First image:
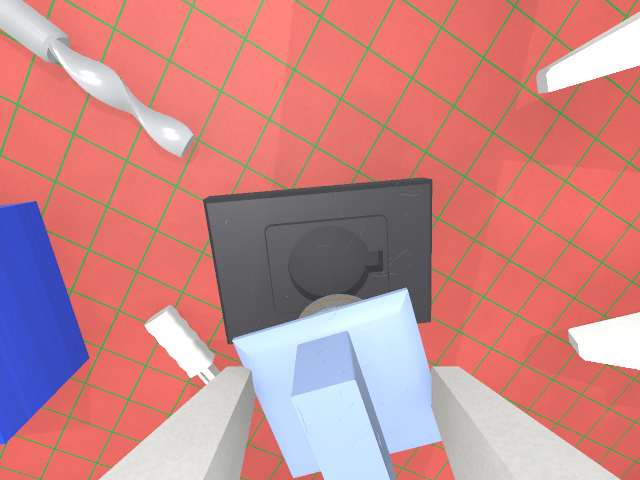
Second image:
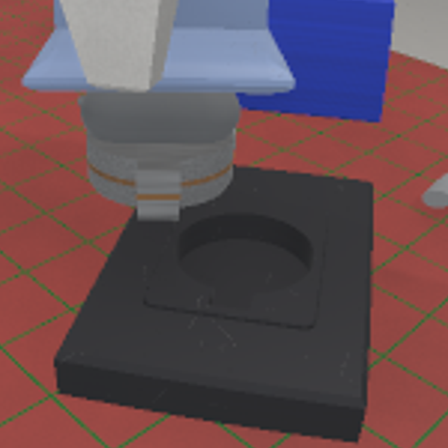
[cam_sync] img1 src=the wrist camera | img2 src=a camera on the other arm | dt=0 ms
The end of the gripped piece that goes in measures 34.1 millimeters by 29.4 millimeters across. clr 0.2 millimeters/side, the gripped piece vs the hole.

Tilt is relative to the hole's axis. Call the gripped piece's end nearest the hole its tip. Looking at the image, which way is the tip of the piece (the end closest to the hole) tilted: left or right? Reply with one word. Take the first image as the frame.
right

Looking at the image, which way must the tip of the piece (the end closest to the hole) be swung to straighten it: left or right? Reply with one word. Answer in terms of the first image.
left

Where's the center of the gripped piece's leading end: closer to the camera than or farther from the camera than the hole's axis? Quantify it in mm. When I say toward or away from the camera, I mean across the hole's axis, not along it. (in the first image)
farther, 18 mm

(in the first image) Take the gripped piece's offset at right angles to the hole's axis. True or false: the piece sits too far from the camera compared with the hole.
True

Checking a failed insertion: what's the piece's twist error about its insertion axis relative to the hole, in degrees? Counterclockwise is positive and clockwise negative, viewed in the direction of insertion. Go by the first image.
13°

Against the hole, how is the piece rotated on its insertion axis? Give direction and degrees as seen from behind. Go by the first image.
Anticlockwise 13°
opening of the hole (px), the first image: (329, 266)
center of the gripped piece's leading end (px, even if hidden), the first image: (339, 333)
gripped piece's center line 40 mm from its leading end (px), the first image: (349, 431)
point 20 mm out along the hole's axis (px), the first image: (336, 288)
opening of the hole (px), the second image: (244, 250)
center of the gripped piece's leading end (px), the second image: (160, 177)
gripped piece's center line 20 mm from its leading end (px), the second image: (160, 83)
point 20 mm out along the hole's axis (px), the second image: (249, 166)
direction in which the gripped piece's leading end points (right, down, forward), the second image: [-0.01, 0.87, 0.49]
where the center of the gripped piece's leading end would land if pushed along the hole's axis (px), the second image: (161, 240)
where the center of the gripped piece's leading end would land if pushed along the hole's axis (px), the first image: (333, 311)
